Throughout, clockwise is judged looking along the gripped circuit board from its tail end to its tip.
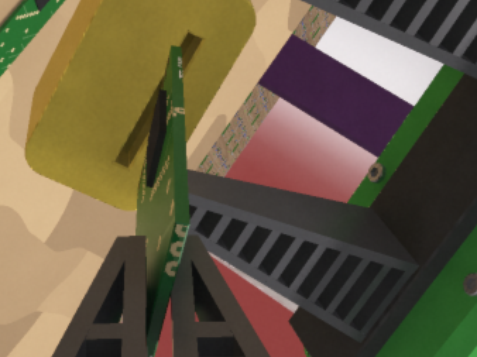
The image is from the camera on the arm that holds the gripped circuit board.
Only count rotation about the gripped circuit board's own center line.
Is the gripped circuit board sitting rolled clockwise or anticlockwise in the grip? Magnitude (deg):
13.2° clockwise
